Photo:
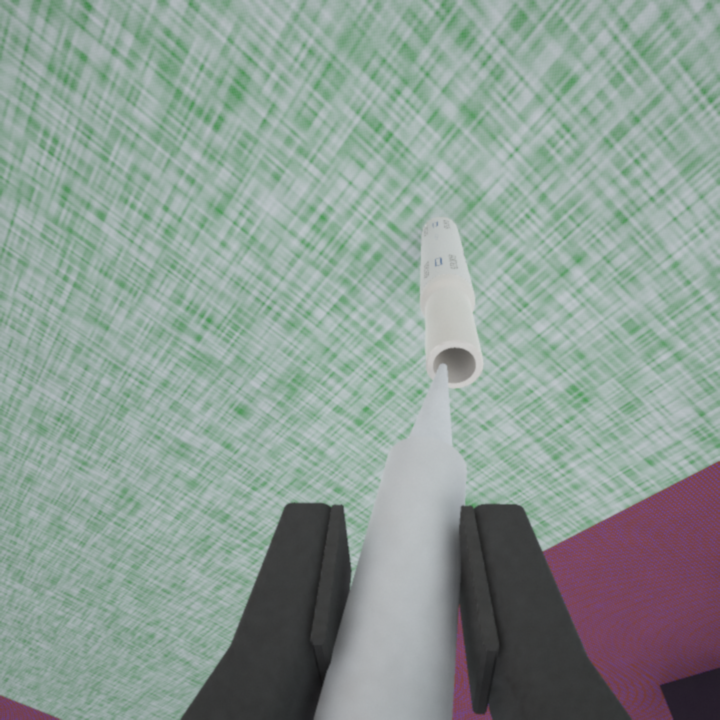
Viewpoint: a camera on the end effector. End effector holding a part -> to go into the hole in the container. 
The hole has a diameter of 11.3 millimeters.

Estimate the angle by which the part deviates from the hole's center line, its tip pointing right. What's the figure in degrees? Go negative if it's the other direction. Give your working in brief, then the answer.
Tip at (443, 367)
50 mm back along its center line: (416, 521)
If it were straight, that would be at (453, 524)
The difference has a component of 36.6 px left
At about 6.02 px/mm, that's 36.6 / 6.02 = 6.1 mm
Its tail end leans asin(6.1 / 50) = 7° that way, so its tip points right
Answer: 7
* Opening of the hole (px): (454, 365)
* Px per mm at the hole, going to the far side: 3.2
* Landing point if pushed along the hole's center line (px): (442, 365)
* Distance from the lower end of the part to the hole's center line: 3.0 mm
